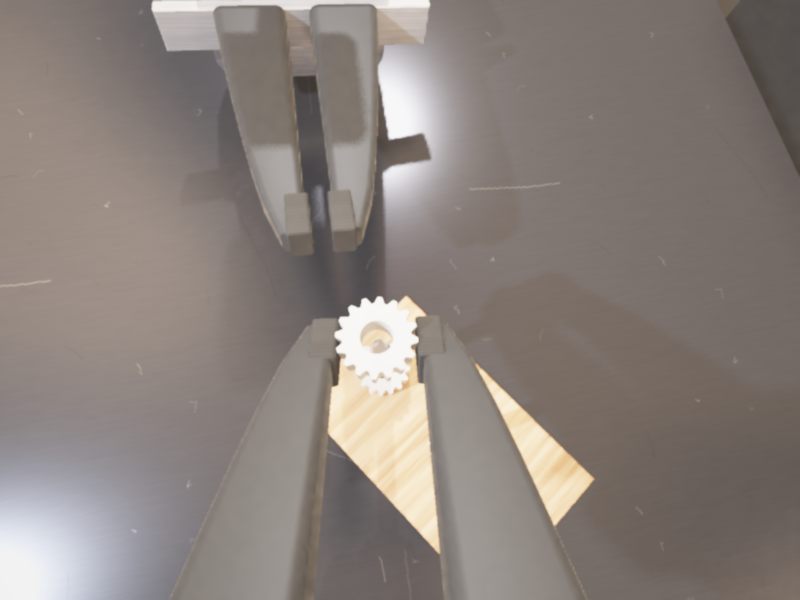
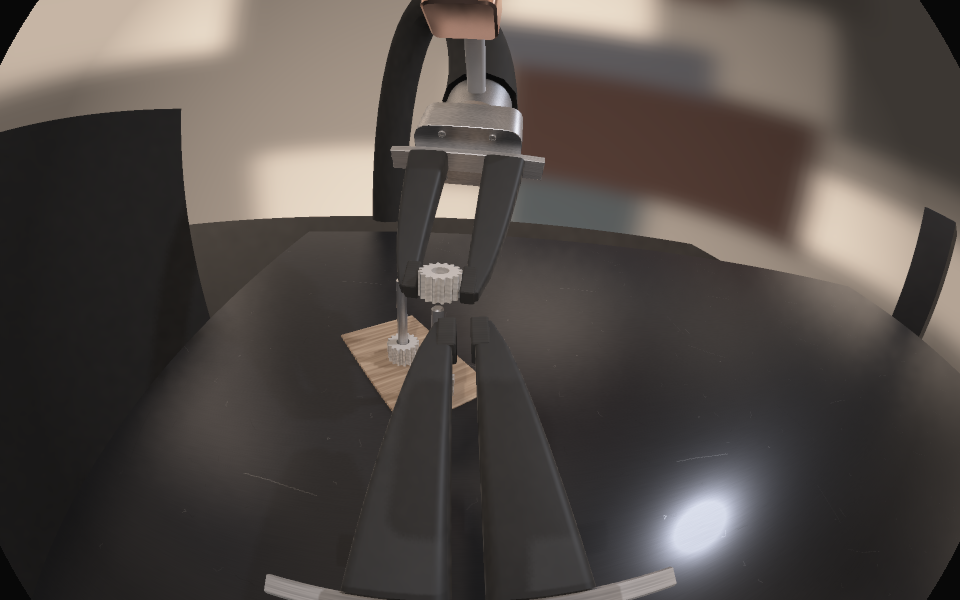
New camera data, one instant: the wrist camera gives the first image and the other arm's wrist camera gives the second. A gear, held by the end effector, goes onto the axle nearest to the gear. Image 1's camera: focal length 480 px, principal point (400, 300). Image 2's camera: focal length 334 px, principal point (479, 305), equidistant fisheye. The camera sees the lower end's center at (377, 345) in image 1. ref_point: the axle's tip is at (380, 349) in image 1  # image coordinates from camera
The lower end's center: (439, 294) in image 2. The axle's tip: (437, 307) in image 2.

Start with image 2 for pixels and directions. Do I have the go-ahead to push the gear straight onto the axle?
Yes. It's lined up and straight, so push it straight on.
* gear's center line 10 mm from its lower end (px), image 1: (376, 339)
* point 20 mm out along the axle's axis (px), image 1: (379, 338)
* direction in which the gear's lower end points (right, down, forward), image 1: [-0.03, 0.26, 0.97]
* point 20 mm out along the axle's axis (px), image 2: (439, 272)
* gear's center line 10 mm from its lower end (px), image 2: (440, 276)
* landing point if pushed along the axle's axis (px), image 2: (439, 307)
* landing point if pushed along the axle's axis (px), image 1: (378, 349)

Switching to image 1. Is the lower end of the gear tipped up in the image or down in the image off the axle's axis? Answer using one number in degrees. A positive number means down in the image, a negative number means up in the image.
0
